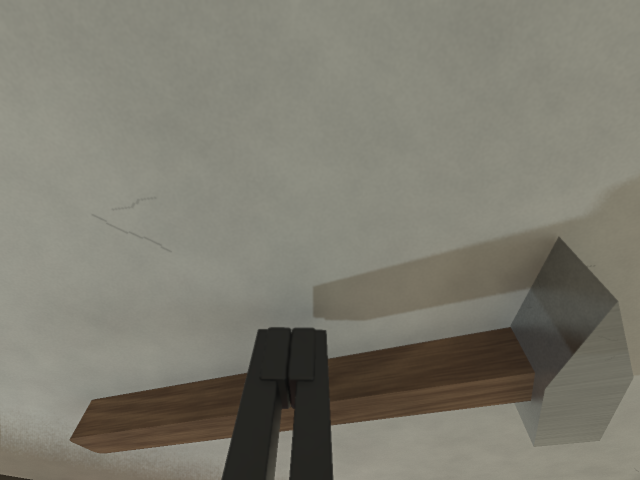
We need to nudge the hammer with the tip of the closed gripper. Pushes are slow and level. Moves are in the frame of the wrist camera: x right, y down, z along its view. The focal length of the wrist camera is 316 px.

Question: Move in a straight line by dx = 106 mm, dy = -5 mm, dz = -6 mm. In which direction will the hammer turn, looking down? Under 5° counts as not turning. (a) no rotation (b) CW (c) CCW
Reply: b
